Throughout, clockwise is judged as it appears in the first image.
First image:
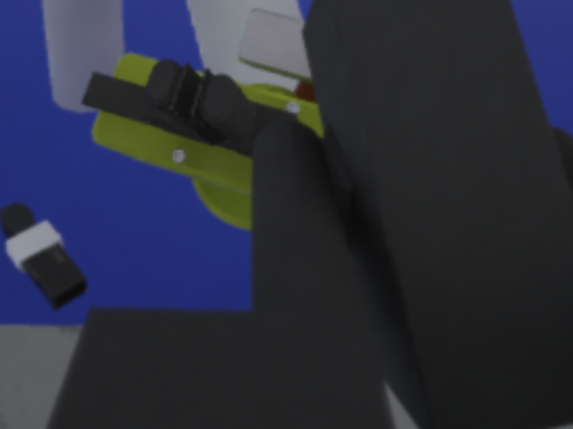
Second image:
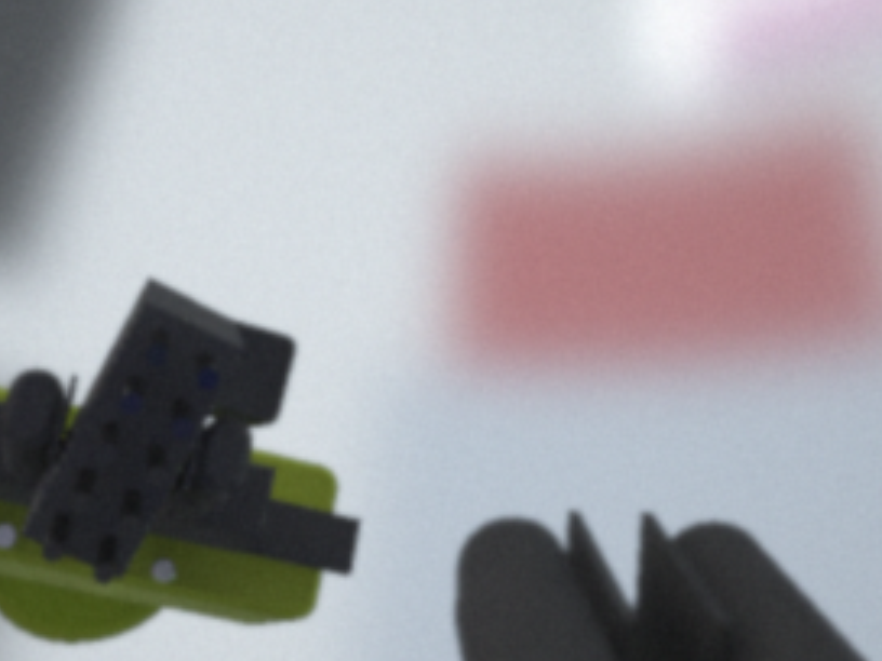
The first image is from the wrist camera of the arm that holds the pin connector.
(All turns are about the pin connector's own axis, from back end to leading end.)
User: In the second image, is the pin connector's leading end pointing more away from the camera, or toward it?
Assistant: Toward
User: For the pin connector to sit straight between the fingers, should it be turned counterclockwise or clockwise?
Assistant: Clockwise
